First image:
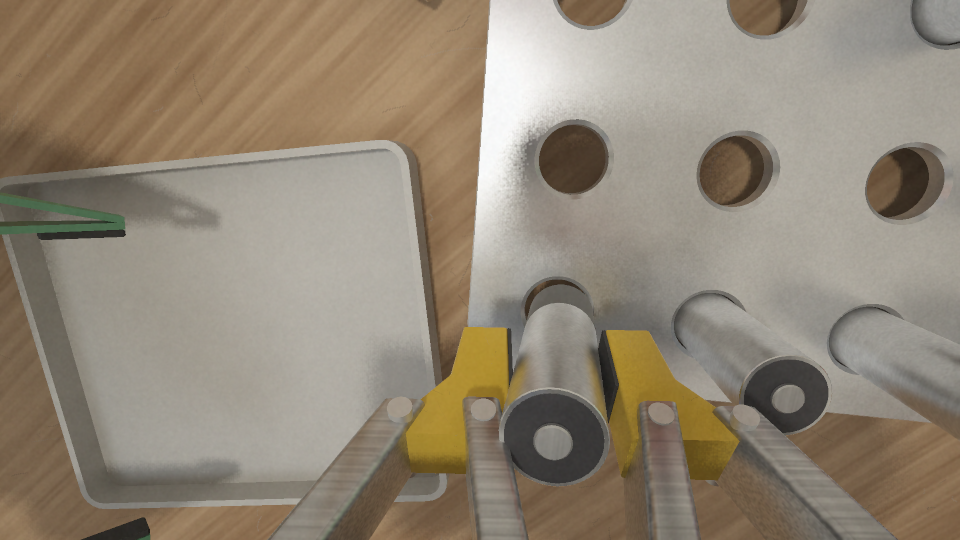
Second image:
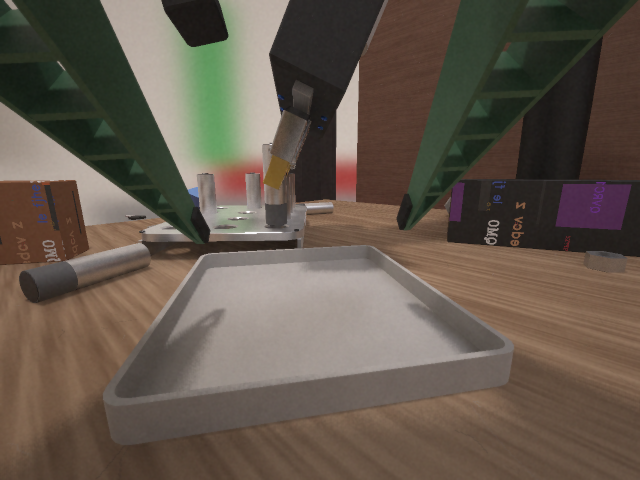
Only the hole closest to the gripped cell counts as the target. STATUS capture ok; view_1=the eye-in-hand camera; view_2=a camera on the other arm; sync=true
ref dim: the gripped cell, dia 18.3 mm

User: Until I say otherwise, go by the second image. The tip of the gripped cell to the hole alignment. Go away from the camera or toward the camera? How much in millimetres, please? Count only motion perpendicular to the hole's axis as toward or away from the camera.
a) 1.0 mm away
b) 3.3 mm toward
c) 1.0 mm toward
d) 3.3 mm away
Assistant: c
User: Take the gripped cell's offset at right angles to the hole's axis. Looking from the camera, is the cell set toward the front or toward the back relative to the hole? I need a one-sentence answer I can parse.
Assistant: It is set toward the back.
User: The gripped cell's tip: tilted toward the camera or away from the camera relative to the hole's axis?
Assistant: away
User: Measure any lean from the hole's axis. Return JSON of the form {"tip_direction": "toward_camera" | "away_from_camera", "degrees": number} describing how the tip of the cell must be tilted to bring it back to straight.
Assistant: {"tip_direction": "toward_camera", "degrees": 5.5}
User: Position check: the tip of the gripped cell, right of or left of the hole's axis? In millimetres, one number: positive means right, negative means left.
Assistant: 0.1
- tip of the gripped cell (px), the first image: (561, 314)
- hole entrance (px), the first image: (557, 311)
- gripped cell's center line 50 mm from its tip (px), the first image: (555, 396)
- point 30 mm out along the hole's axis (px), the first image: (565, 351)
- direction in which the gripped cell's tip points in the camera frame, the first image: [0.18, -0.23, 0.96]
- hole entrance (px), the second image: (276, 226)
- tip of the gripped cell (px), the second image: (276, 223)
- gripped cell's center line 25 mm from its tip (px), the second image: (275, 194)
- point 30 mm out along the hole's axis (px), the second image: (275, 191)
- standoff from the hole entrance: 2.6 mm
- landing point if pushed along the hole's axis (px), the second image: (276, 226)
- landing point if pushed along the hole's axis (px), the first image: (560, 311)
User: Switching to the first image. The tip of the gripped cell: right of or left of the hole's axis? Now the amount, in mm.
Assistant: right, 0.9 mm
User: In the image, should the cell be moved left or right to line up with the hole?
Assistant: Left
